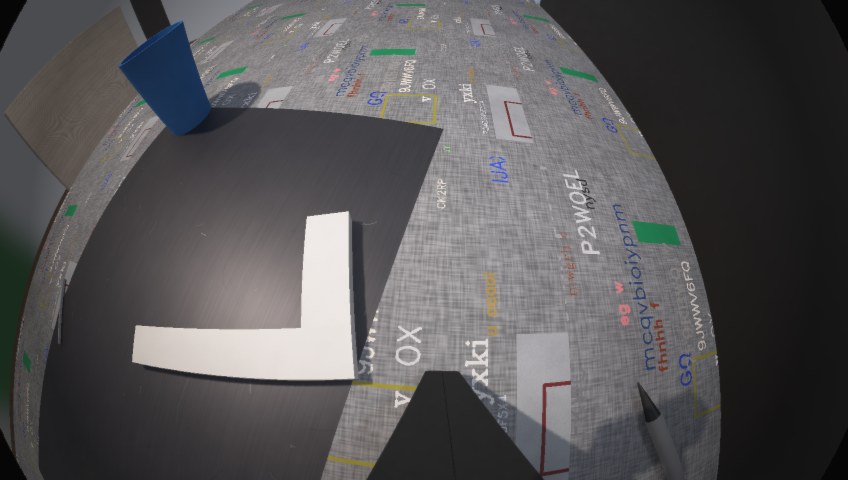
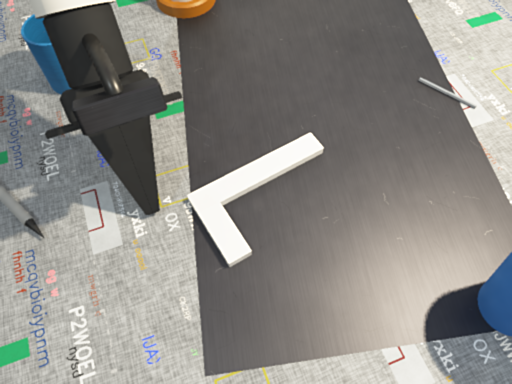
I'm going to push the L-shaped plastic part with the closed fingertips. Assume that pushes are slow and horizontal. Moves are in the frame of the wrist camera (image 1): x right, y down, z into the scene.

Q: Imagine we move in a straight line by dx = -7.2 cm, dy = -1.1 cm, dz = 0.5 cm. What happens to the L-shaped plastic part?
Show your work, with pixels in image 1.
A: The push goes from (441, 376) to (298, 345).
In image 1, it goes mostly left.
The center of mass is at (247, 330).
The push's line passes through the center of mass.
Pushing left, through the center of mass, slides it with almost no turn.
Answer: It slides along with almost no turn.

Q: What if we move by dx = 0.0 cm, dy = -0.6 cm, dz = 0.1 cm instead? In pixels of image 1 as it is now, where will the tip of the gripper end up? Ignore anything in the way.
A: (441, 363)

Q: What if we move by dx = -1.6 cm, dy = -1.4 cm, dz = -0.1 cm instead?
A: (408, 350)
